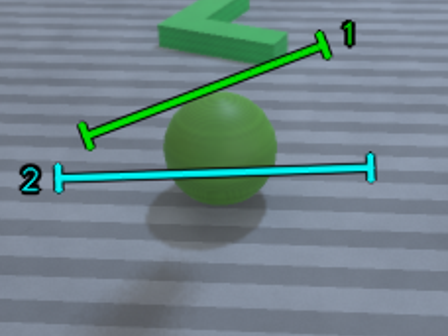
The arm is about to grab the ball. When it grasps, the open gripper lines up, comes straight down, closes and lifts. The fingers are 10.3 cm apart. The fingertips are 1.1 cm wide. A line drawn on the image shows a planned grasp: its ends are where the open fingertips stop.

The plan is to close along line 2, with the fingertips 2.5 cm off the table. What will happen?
A finger catches its edge, and pushes it aside.
